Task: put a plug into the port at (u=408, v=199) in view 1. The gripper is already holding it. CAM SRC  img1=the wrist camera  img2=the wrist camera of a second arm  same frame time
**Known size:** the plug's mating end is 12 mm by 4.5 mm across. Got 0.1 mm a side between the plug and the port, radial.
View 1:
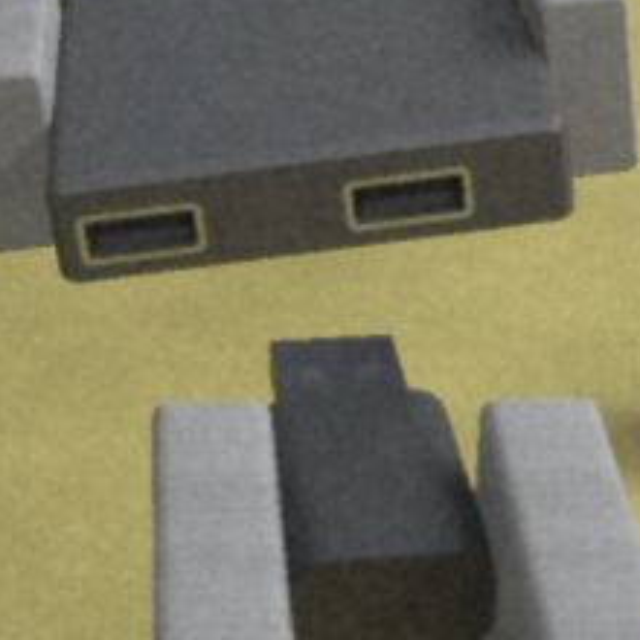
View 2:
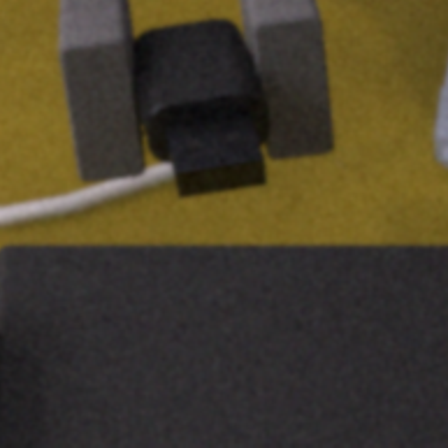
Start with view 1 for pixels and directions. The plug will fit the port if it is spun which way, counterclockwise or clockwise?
counterclockwise
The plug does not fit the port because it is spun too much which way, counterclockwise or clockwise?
clockwise
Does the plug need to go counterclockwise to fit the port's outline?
Yes
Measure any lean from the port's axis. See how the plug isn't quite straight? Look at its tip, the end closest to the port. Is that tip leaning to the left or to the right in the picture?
Left
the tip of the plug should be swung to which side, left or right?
right
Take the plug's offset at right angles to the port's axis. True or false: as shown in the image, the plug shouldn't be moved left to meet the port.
True
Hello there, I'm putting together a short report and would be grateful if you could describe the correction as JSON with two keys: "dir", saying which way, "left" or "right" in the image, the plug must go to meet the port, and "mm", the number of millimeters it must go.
{"dir": "right", "mm": 10.8}
